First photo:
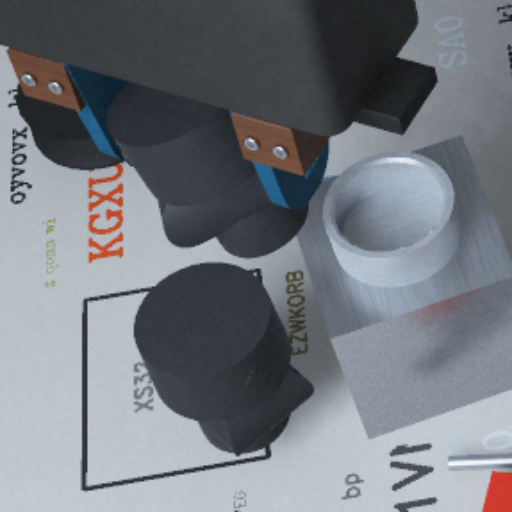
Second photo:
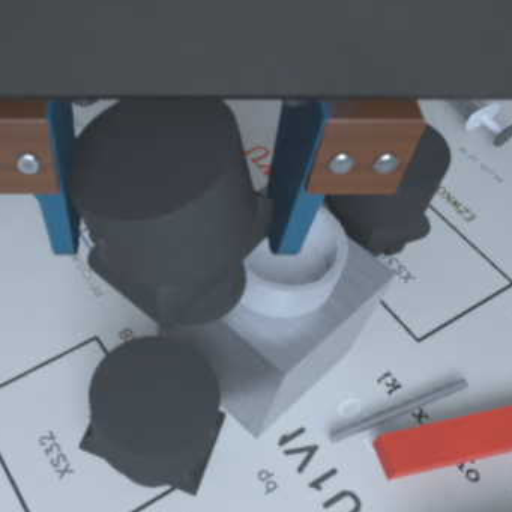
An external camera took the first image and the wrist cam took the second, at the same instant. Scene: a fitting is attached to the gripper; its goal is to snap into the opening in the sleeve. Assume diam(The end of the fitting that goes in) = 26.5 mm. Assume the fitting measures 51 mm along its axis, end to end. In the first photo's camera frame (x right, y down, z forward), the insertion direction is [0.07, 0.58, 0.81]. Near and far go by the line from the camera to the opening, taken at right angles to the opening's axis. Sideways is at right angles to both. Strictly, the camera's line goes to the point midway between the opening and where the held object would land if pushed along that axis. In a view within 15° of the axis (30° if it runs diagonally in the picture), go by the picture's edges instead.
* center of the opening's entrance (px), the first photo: (388, 203)
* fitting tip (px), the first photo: (266, 222)
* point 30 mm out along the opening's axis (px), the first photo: (366, 135)
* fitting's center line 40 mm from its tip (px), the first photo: (194, 121)
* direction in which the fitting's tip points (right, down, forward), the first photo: [0.33, 0.64, 0.69]
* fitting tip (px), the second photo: (199, 286)
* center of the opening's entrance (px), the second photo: (286, 241)
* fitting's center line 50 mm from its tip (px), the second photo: (150, 153)
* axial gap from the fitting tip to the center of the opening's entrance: 3.7 mm
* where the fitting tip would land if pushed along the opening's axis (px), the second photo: (198, 293)
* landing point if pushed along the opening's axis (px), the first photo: (269, 230)
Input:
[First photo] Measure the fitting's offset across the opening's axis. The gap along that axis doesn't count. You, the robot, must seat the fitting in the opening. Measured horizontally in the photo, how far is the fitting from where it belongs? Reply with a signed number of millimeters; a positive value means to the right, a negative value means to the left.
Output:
-32.6 mm
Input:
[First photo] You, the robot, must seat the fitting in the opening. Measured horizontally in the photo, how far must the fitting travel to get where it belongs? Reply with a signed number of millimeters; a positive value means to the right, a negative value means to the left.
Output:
+32.6 mm
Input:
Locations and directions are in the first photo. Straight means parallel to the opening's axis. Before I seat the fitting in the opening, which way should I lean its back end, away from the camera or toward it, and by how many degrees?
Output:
Toward the camera, by 12.0 degrees.
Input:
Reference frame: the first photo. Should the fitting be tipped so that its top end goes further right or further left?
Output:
right
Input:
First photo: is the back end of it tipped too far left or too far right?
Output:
left
